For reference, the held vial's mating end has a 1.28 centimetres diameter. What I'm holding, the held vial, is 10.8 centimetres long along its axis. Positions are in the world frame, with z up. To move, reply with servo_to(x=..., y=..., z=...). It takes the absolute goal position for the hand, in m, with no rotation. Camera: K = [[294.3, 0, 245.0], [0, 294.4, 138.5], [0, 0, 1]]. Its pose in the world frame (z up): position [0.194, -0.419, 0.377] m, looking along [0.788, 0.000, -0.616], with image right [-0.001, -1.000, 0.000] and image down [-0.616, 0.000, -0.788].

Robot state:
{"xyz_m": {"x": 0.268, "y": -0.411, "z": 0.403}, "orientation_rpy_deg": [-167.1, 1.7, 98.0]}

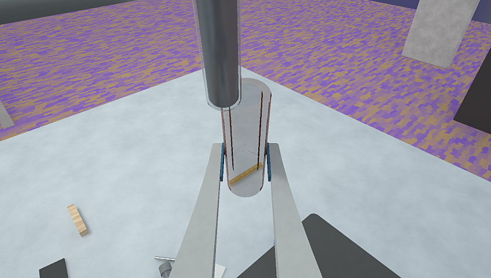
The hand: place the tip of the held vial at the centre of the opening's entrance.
servo_to(x=0.275, y=-0.419, z=0.402)
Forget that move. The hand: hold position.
servo_to(x=0.268, y=-0.411, z=0.403)
